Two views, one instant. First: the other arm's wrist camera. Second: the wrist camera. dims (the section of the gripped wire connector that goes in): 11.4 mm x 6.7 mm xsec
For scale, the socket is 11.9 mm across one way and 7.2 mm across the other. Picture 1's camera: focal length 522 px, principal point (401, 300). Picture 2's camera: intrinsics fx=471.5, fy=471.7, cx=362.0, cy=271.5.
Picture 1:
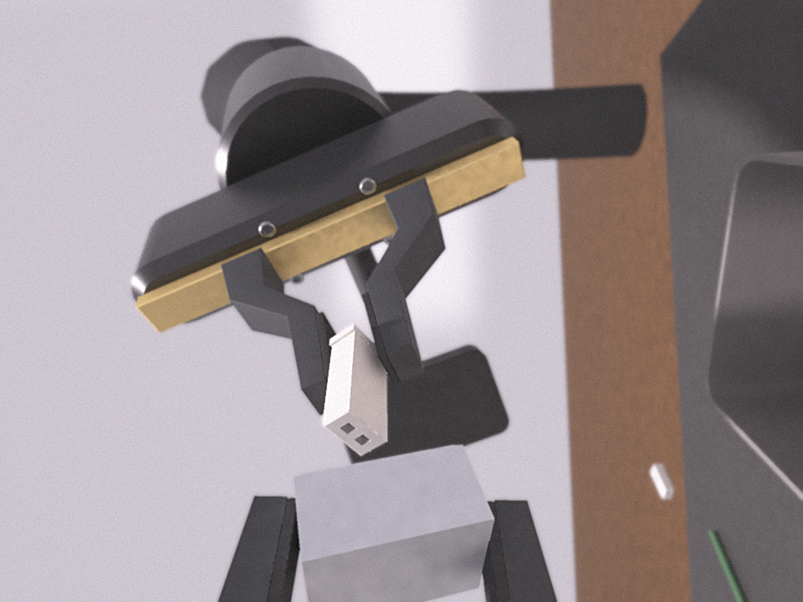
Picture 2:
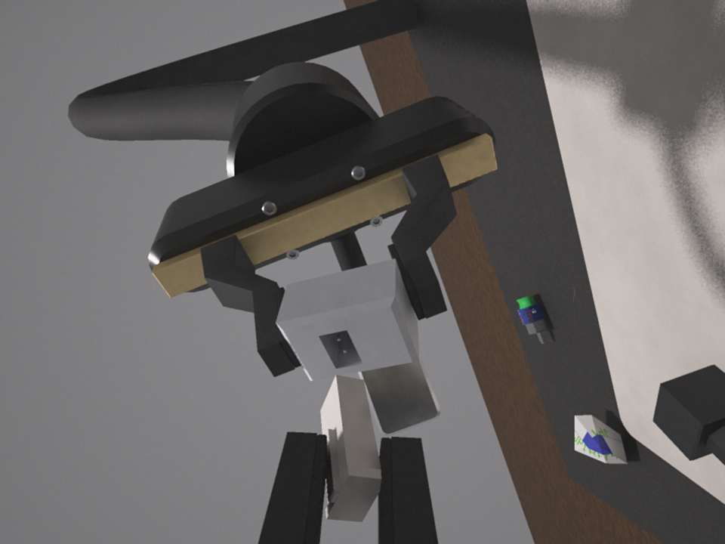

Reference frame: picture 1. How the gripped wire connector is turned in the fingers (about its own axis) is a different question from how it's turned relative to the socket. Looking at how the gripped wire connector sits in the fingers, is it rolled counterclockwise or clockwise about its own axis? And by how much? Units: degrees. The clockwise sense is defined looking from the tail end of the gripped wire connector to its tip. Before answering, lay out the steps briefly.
Across its tip, its midline runs from (342, 442) to (368, 426)
Square in the fingers, that would run from (339, 438) to (371, 429)
So it's rolled about 18° clockwise
=> clockwise, 18°
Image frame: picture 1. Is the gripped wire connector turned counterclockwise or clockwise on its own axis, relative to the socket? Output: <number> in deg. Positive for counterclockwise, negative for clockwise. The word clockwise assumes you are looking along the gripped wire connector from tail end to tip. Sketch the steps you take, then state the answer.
Across its tip, its midline runs from (342, 442) to (368, 426)
Matched to the socket, that would run from (337, 434) to (372, 434)
So it's rolled about 39° clockwise
=> -39
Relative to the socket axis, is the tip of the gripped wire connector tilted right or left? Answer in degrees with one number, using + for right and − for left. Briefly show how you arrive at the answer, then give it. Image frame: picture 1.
Tip at (355, 434)
20 mm back along its center line: (359, 366)
If it were straight, that would be at (339, 365)
The difference has a component of 18.6 px right
At about 4.5 px/mm, that's 18.6 / 4.5 = 4.1 mm
Its tail end leans asin(4.1 / 20) = 12° that way, so its tip points left
=> -12
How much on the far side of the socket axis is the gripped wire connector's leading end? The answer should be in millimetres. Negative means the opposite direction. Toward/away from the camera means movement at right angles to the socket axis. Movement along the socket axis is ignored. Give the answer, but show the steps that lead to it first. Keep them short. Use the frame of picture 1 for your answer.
Picture 1: tip at (355, 434), socket at (367, 491)
Picture 2: tip at (341, 394), socket at (341, 350)
Let g be the gap along the axis, d the offset away from picture 1's camera, and s the offset to the right in picture 1
s ≈ 0.1 mm
In picture 1 it looks 10.6 mm out along the axis: 0.83 g - 0.56 d = 10.6
In picture 2 it looks 1.4 mm across the axis (right is positive): -0.32 d + 0.95 s = 1.4
Solving: g = 10.0 mm, d = -4.1 mm
=> -4.1
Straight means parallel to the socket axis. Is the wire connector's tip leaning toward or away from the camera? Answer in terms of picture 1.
It's leaning toward the camera.
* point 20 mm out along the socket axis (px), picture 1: (349, 410)
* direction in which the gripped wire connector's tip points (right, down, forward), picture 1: [0.03, 0.55, -0.83]
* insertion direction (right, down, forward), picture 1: [0.24, 0.57, -0.79]
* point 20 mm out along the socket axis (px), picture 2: (332, 420)
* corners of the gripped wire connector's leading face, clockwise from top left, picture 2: (335, 373), (363, 378), (347, 413), (320, 409)
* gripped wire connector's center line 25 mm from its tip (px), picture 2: (354, 493)
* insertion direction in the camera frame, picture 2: [0.06, -0.60, 0.80]
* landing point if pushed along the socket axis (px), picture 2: (345, 361)
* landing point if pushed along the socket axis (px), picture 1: (364, 477)
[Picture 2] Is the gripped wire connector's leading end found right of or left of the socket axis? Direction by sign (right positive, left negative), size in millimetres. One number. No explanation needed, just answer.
1.4
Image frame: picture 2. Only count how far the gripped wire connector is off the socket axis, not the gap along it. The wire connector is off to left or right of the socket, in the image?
Right
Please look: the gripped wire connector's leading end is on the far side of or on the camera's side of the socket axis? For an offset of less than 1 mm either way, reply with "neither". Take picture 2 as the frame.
far side
